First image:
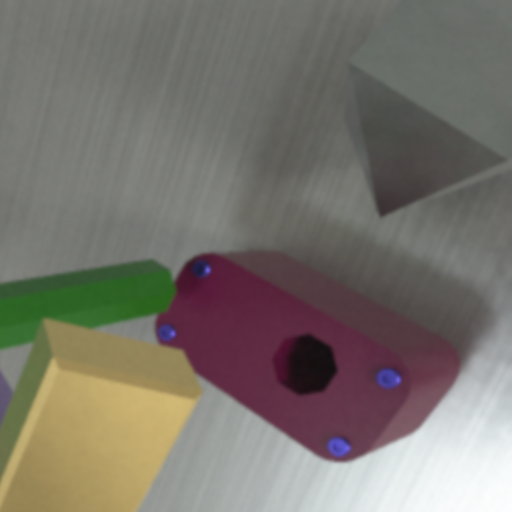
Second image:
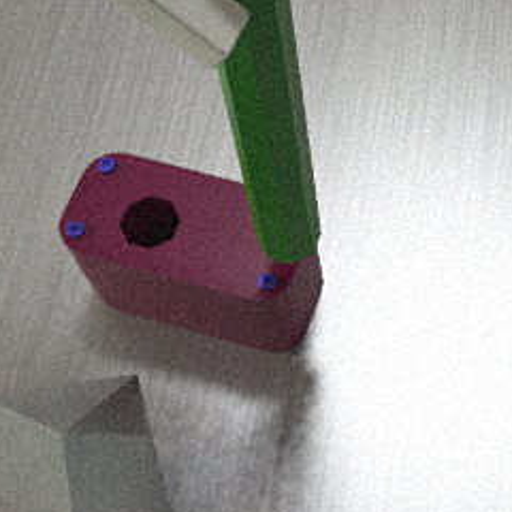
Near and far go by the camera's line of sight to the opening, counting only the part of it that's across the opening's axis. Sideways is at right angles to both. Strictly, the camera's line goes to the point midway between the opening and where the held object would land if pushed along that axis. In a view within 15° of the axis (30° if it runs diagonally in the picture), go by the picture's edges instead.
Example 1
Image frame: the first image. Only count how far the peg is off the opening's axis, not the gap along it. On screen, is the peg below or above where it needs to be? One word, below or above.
above

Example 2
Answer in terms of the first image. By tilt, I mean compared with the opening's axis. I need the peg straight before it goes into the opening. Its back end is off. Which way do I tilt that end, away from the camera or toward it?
Toward the camera.

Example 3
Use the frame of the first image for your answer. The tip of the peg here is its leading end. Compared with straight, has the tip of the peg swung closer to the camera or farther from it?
closer

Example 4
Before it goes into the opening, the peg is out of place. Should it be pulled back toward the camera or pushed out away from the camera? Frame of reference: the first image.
Pulled back

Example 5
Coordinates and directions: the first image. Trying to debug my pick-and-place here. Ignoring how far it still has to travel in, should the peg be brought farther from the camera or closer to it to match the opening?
Closer

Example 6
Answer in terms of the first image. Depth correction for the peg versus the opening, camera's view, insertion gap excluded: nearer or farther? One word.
nearer

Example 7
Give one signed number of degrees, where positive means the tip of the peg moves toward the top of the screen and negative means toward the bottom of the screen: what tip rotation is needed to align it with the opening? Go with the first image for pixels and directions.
-3
